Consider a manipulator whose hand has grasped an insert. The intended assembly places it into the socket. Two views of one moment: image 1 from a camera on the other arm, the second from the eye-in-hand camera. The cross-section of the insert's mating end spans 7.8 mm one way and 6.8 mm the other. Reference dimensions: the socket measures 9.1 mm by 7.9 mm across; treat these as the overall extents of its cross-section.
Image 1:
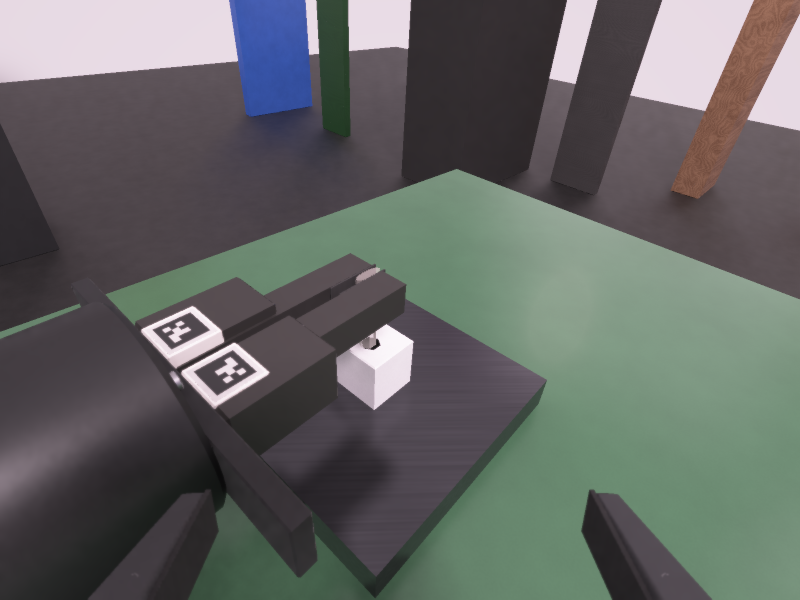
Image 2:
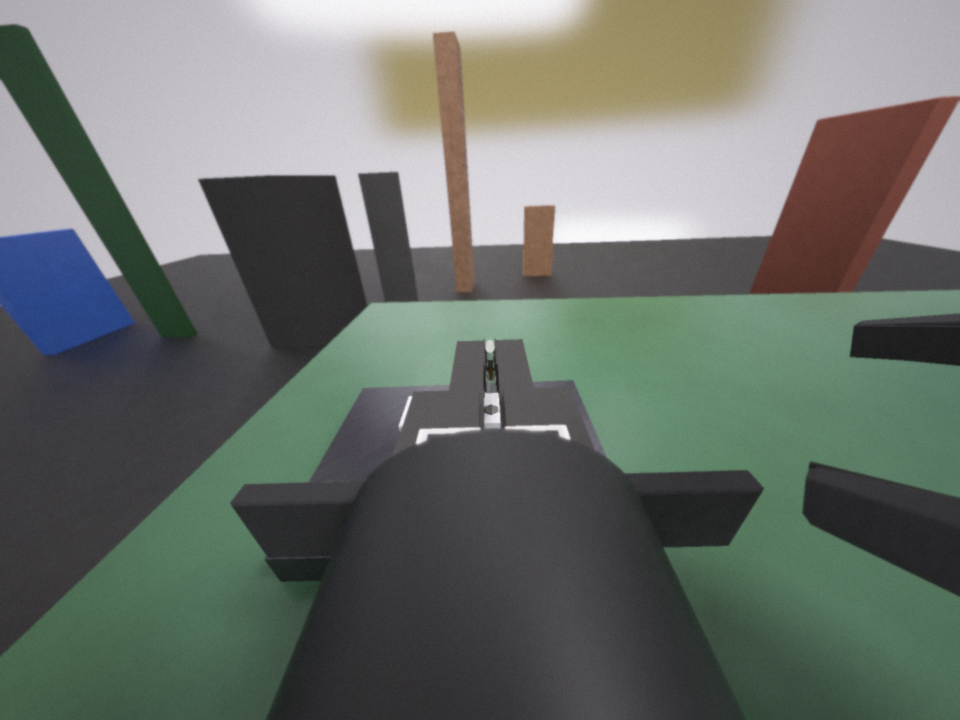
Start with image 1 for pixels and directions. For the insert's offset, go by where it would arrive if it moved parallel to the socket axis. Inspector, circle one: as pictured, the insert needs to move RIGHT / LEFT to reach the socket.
Right
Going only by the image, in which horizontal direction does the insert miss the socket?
Leftward
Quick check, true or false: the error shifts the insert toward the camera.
True
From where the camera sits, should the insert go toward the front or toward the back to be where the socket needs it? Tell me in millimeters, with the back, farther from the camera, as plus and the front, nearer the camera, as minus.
+2.5 mm
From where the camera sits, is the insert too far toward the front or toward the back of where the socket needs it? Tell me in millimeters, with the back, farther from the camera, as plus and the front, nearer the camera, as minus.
-2.5 mm
